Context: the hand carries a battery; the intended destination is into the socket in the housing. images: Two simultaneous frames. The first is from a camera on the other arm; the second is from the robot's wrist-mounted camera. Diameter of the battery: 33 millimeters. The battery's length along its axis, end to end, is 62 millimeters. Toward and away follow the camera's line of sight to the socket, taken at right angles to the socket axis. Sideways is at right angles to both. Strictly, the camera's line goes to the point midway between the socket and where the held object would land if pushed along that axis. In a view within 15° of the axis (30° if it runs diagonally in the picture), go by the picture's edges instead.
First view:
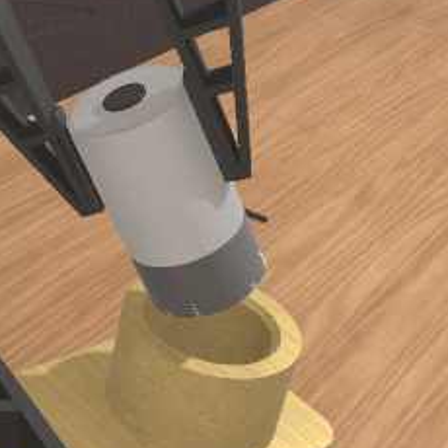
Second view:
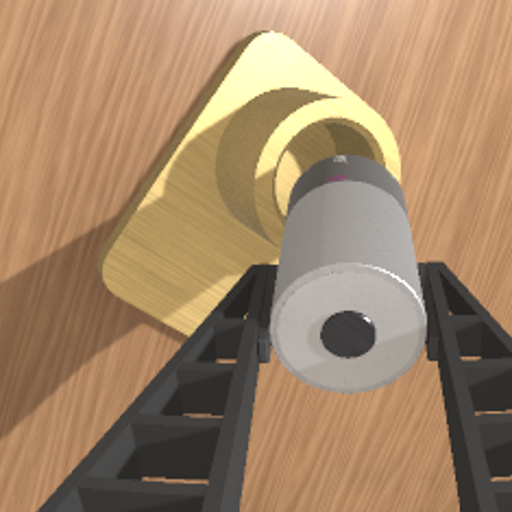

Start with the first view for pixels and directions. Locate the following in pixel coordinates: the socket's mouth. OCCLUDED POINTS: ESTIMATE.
(210, 320)

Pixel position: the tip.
(206, 277)

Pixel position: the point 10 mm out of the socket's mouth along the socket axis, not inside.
(218, 292)

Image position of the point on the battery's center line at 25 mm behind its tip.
(174, 208)

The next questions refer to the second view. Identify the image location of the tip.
(346, 209)

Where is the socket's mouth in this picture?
(331, 182)

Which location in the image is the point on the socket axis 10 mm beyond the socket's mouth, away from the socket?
(348, 189)

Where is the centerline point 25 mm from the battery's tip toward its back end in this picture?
(347, 251)

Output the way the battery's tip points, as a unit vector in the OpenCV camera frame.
[0.02, -0.34, 0.94]

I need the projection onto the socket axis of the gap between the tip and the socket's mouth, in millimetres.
16.2 mm

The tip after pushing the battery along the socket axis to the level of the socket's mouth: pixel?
(319, 196)

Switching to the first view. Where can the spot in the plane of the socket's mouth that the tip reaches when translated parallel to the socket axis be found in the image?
(194, 324)

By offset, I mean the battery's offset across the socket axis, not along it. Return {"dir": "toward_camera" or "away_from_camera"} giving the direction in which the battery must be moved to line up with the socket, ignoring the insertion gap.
{"dir": "away_from_camera"}

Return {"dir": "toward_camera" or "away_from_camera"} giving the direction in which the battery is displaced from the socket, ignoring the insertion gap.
{"dir": "toward_camera"}

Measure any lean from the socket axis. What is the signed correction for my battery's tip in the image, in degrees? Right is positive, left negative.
-29°

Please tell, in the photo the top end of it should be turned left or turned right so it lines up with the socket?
right

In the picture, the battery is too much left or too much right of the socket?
Too much left

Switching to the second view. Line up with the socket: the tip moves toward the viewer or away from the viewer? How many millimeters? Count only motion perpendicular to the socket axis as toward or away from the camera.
away, 1.7 mm
